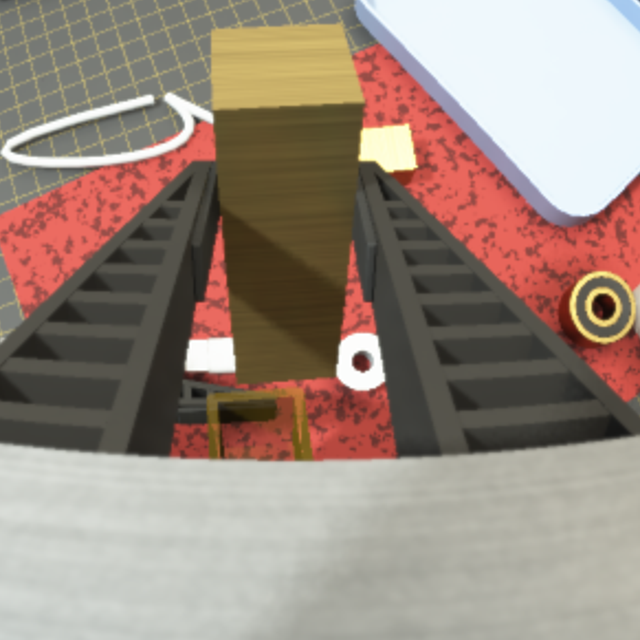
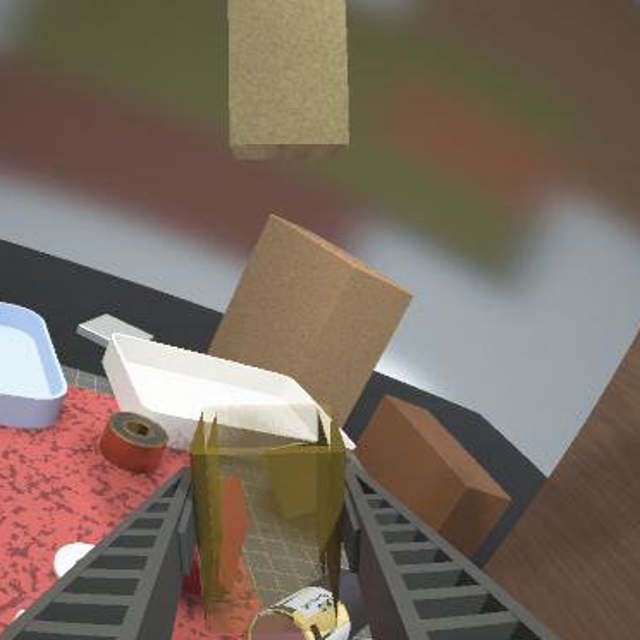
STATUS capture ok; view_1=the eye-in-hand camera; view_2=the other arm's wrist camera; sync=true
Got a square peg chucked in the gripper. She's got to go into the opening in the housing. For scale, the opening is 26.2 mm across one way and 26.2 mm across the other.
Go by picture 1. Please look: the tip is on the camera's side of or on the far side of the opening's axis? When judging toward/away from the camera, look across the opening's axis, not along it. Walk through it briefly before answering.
Picture 1: tip at [282, 340], opening at [258, 433]
Picture 2: tip at [288, 151], opening at [267, 426]
Let g be the gap along the axis, d the offset away from picture 1's camera, and s the offset to the right in picture 1
s ≈ 7.6 mm
In picture 1 it looks 23.4 mm out along the axis: 0.45 g + 0.89 d - 0.03 s = 23.4
In picture 2 it looks 62.3 mm out along the axis: 0.94 g + 0.02 d + 0.34 s = 62.3
Solving: g = 63.6 mm, d = -5.6 mm
=> camera's side
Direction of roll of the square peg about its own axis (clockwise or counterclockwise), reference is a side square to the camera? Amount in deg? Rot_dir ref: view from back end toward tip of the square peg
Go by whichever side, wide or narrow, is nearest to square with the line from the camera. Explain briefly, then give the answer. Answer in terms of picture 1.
Across its tip, its midline runs from [234, 343] to [330, 336]
Square to the camera, that would run from [234, 340] to [330, 340]
So it's rolled about 5° counterclockwise
=> counterclockwise, 5 degrees
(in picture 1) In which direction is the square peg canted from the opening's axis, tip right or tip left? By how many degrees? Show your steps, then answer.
Tip at [282, 340]
50 mm back along its center line: [282, 202]
If it were straight, that would be at [282, 202]
The difference has a component of 0.0 px right
At about 4.92 px/mm, that's 0.0 / 4.92 = 0.0 mm
Its back end leans asin(0.0 / 50) = 0° that way
=> 0 degrees
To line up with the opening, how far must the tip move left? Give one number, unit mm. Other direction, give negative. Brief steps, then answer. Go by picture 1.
Tip at [282, 340], opening at [258, 433]
Gap along the axis ≈ 63.6 mm
Pushed straight in, it lands at [282, 446]
Its miss has a component of 23.3 px right
Scale that way ≈ 3.06 px/mm
Offset = 23.3 / 3.06 = 7.6 mm
=> +7.6
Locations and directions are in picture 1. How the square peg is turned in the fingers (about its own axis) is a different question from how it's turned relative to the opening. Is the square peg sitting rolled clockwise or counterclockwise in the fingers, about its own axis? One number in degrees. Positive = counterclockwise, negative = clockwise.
+5
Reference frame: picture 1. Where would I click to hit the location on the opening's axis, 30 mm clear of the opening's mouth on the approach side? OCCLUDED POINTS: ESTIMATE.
[256, 388]
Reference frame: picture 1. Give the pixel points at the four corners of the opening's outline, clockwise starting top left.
[217, 402], [293, 396], [302, 464], [221, 471]
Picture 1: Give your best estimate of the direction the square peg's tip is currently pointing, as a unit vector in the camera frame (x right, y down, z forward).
[0.00, 0.76, 0.64]
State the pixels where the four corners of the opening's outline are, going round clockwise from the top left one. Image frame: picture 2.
[216, 410], [317, 408], [328, 446], [206, 448]
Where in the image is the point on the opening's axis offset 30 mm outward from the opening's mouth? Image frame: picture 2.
[264, 298]
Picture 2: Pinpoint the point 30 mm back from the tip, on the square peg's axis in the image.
[285, 32]
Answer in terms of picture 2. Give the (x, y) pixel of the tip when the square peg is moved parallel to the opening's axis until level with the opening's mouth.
[290, 415]
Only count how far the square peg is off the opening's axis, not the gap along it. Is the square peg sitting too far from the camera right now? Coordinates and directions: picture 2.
Yes
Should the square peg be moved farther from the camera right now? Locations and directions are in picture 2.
No
